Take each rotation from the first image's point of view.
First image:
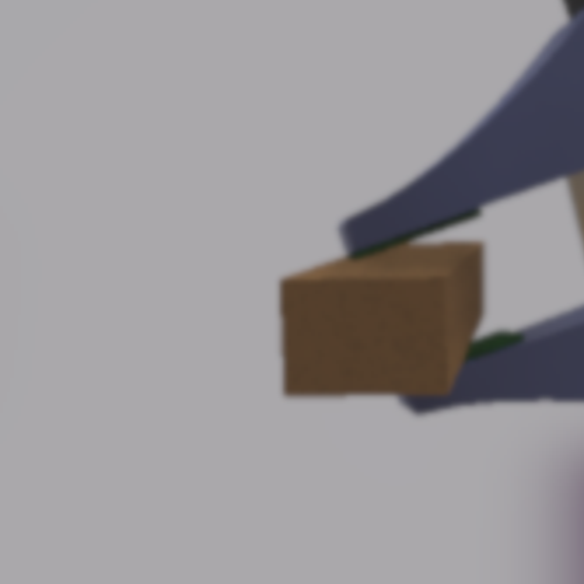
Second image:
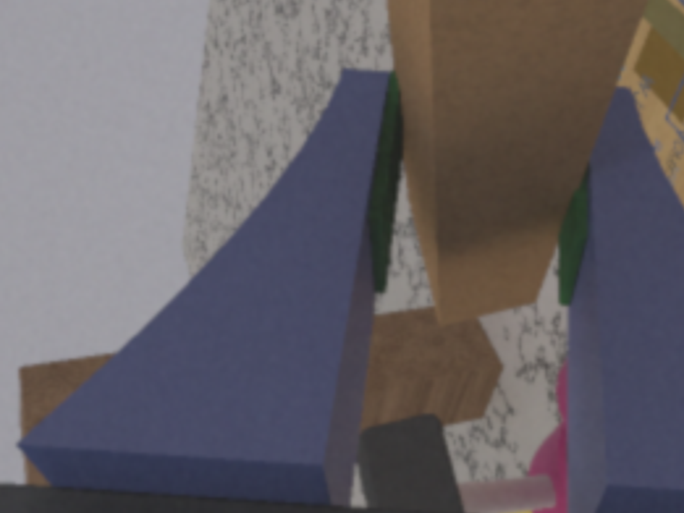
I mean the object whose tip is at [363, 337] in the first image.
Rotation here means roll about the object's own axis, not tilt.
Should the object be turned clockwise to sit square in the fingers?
no

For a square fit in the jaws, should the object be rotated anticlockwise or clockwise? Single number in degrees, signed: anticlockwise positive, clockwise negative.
18
